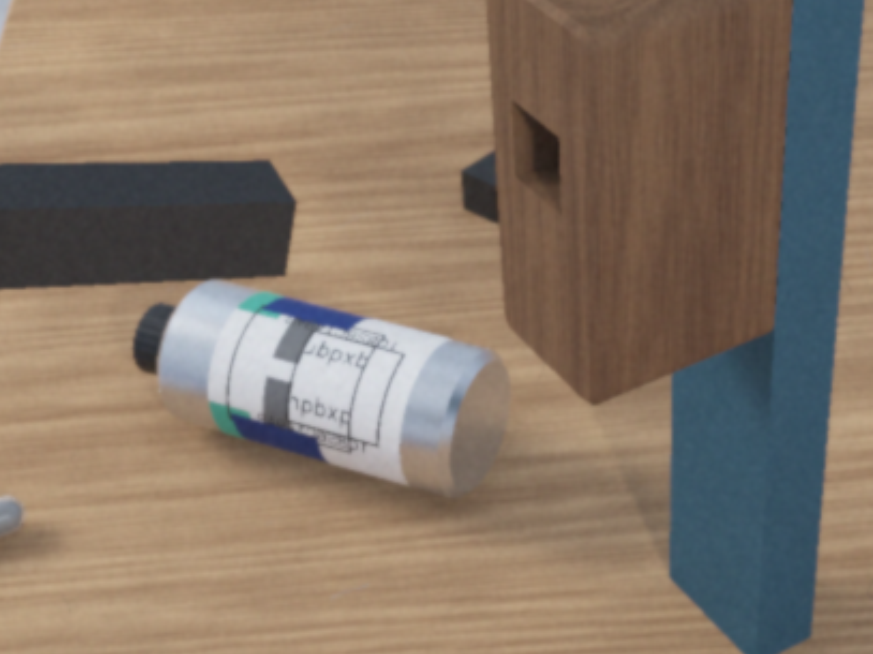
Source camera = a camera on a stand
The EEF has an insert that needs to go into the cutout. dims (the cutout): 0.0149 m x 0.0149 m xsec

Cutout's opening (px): x=536, y=157
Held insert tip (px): x=277, y=218
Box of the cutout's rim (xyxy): [511, 99, 561, 216]
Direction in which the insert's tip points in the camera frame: [0.86, -0.07, 0.51]
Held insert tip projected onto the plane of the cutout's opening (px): x=528, y=134
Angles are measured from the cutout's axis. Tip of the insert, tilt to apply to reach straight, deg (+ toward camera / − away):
2.8°
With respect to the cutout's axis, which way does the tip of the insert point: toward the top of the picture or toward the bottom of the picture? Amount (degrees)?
16.0 degrees down
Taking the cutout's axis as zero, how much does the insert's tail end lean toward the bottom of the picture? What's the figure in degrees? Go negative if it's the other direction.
-16.0
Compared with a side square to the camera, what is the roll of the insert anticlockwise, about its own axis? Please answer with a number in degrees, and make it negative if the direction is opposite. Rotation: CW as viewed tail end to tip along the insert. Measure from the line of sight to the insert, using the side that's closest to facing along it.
-30.4
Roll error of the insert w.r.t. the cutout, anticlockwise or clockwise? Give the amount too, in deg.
1.4 degrees clockwise
